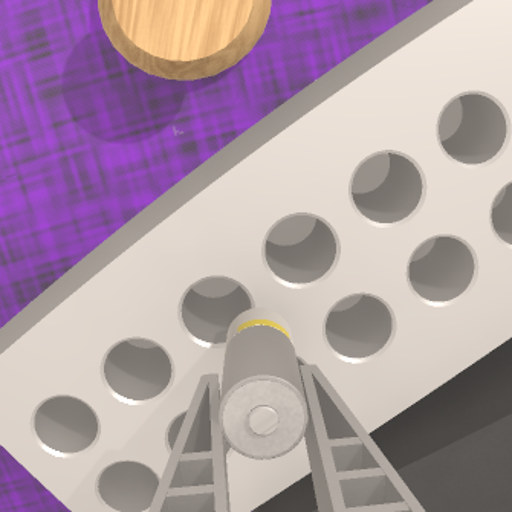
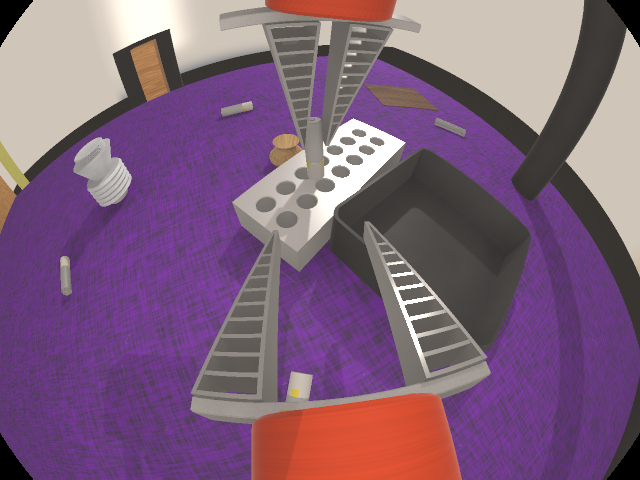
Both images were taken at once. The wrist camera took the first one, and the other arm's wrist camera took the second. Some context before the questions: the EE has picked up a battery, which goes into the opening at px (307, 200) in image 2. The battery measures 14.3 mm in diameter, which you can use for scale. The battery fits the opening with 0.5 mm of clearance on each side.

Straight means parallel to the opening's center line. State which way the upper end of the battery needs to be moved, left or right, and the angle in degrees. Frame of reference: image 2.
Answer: Right, 5 degrees
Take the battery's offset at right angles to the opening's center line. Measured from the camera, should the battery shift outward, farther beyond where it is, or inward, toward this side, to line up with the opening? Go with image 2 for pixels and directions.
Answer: Inward
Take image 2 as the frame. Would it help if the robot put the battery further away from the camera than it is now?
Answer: No
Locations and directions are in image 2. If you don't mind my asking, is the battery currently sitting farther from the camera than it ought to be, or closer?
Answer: farther
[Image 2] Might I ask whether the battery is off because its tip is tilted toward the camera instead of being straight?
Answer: Yes
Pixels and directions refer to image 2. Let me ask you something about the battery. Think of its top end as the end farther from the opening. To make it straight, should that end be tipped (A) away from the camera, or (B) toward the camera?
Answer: B
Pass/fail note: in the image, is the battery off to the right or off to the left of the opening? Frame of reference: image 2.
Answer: Off to the right
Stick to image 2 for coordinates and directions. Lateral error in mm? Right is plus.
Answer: 7 mm
